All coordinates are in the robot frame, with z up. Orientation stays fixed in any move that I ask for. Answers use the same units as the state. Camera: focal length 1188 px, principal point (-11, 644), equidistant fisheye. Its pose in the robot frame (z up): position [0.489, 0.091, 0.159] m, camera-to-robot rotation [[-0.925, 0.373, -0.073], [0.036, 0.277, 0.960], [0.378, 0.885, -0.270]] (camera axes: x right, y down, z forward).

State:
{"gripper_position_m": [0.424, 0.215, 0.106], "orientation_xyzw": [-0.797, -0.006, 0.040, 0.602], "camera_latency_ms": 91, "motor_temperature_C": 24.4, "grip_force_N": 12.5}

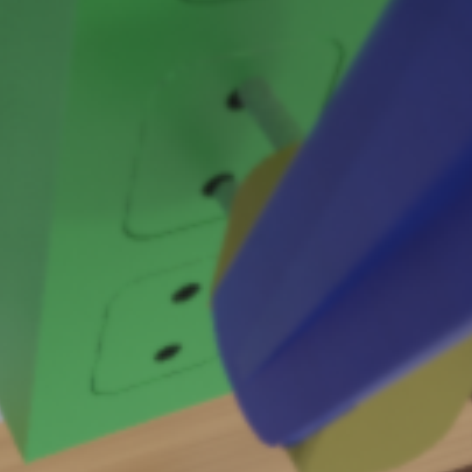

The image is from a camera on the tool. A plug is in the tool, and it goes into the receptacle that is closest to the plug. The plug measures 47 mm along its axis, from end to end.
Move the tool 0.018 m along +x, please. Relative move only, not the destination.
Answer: [0.018, 0.000, 0.000]
